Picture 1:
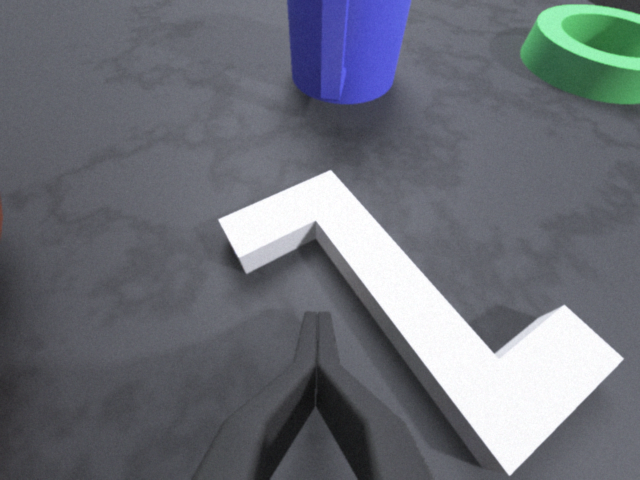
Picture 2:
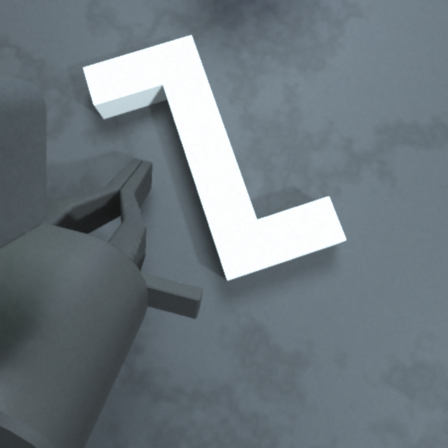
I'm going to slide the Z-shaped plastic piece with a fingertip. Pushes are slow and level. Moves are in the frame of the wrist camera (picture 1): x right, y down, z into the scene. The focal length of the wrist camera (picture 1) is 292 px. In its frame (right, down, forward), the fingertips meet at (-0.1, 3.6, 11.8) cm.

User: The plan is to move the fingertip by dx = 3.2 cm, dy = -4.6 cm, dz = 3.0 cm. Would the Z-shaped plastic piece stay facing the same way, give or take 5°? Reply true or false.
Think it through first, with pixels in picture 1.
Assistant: The push goes from (317, 330) to (380, 220).
In picture 1, it goes mostly up.
The center of mass is at (390, 288).
The push's line passes left of the center of mass.
Pushing up, left of the center of mass, turns it clockwise.
Answer: false
